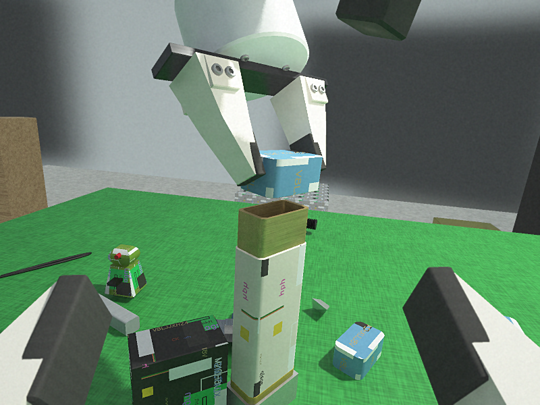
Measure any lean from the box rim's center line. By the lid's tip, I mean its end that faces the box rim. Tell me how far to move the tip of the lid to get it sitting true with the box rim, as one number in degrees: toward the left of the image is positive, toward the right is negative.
-2°
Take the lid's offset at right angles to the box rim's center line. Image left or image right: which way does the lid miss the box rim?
Image right
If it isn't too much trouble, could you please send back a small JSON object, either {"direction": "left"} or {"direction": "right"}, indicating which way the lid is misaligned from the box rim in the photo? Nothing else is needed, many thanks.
{"direction": "right"}
